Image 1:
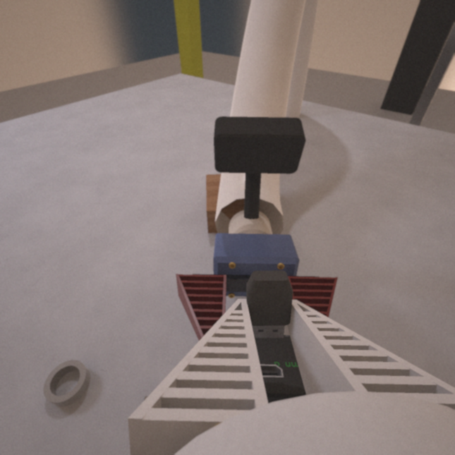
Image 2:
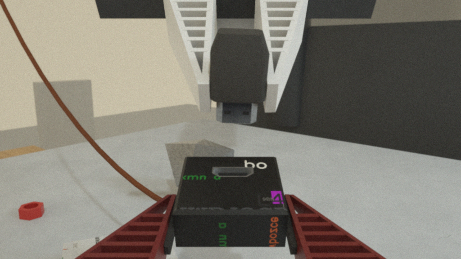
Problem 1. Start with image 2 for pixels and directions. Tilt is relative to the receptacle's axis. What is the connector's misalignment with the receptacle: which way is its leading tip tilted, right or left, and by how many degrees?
Left, 2 degrees
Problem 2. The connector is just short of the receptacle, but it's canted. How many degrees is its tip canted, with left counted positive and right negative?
+2°
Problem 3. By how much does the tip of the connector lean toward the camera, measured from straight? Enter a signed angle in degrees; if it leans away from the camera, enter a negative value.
-2°
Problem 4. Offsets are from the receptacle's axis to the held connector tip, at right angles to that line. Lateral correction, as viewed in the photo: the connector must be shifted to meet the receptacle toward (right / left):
Left
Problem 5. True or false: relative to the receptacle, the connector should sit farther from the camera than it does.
True
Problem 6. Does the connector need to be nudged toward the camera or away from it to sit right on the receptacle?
Away from it
